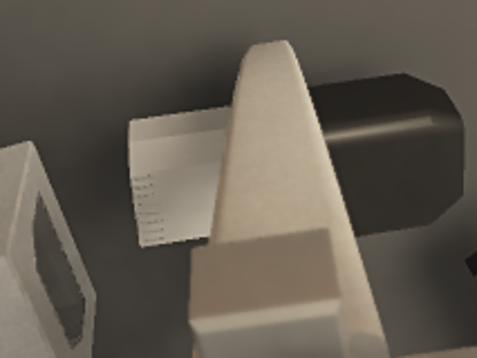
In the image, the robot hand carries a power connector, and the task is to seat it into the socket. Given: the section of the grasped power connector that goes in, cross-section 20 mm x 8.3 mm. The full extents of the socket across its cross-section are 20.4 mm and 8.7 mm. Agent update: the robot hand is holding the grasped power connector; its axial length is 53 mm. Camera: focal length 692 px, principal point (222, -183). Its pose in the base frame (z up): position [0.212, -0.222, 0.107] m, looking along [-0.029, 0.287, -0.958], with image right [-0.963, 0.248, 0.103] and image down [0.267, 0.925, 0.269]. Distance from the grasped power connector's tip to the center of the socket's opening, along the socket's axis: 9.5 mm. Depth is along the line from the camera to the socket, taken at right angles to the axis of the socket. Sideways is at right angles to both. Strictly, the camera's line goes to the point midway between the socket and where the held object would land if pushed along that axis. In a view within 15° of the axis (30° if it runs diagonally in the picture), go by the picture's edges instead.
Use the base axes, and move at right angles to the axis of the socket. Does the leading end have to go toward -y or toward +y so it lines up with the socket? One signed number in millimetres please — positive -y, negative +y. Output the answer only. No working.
+3.5

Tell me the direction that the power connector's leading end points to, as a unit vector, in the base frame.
[0.98, -0.17, 0.01]

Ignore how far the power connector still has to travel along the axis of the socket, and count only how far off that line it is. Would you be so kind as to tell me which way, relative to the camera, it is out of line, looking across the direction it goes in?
Away from the camera

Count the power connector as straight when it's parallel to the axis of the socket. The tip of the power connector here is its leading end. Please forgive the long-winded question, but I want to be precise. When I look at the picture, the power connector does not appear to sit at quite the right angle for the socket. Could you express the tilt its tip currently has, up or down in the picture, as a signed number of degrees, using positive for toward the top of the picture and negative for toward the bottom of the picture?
+7°

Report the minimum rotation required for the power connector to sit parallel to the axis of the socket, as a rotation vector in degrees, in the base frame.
[0, 1, 10]

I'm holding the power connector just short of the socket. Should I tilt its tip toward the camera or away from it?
Away from the camera.
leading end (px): (134, 190)
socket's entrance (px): (58, 277)
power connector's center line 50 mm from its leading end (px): (434, 144)
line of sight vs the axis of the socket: 72 degrees
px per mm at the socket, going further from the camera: 2.4
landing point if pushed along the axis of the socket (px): (77, 207)
